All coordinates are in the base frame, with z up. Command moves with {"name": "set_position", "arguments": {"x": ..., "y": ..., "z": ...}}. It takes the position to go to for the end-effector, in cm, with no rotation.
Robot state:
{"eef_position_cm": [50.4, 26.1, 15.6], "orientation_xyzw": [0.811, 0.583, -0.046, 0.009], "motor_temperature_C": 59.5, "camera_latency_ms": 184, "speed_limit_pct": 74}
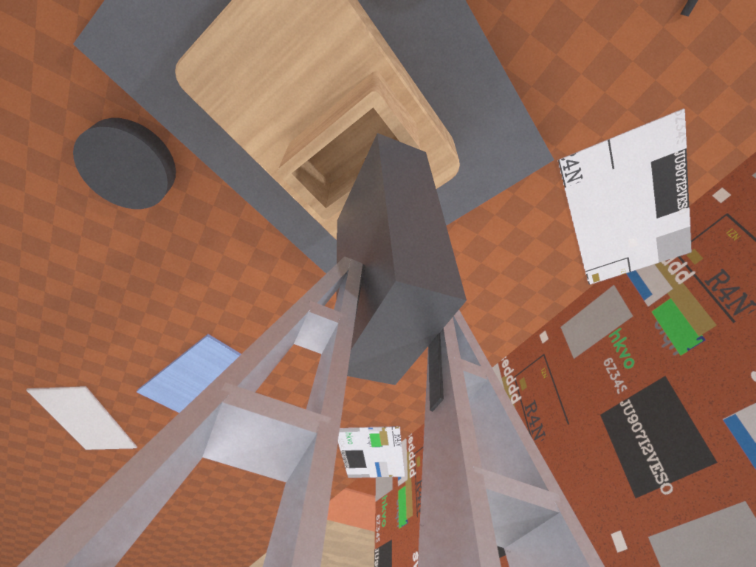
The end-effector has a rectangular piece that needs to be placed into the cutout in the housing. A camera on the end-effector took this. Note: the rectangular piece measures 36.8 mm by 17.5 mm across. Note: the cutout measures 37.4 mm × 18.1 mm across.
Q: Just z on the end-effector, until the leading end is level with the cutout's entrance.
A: {"name": "set_position", "arguments": {"x": 50.4, "y": 26.1, "z": 15.0}}
